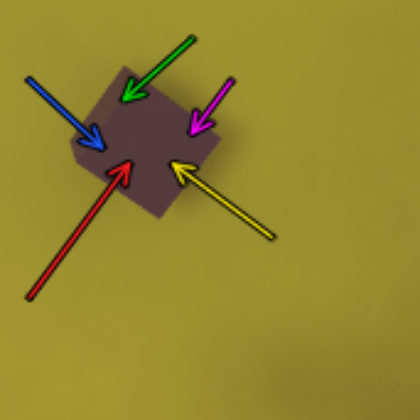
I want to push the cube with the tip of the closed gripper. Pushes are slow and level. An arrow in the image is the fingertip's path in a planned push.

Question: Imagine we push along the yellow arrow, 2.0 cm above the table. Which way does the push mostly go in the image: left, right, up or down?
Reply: left

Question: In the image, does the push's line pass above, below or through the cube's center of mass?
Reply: Through it

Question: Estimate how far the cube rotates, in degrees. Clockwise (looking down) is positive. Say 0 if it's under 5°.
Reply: 0
